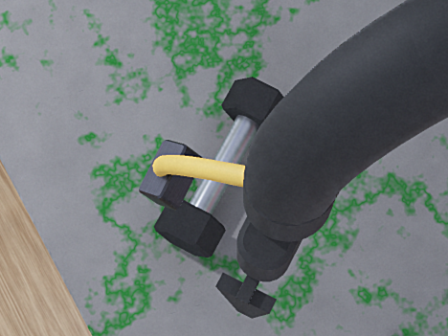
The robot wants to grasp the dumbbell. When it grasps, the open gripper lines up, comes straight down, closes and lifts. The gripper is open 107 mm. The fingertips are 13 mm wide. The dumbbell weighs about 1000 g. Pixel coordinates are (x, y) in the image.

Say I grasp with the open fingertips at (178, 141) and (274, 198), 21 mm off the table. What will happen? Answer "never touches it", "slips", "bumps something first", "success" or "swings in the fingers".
success
